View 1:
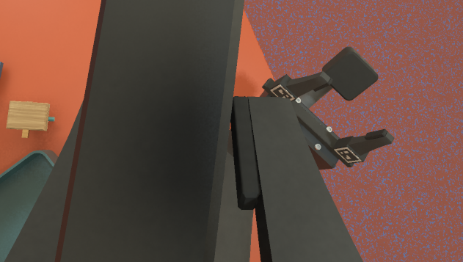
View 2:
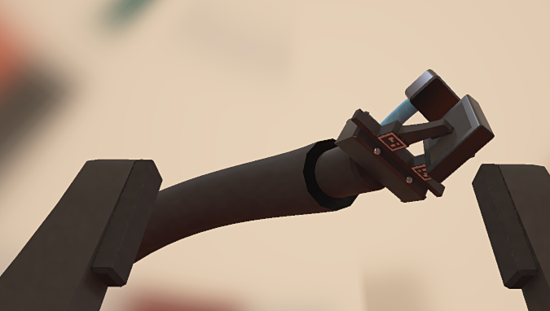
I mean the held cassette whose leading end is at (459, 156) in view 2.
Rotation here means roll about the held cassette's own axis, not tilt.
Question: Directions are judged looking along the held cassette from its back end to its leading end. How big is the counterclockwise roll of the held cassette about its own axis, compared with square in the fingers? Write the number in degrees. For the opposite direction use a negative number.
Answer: -7

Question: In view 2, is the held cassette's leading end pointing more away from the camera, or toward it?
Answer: toward

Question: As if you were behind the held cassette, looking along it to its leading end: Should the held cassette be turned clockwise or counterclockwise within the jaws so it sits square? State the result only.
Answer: counterclockwise

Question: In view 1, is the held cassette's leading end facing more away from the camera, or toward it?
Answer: away
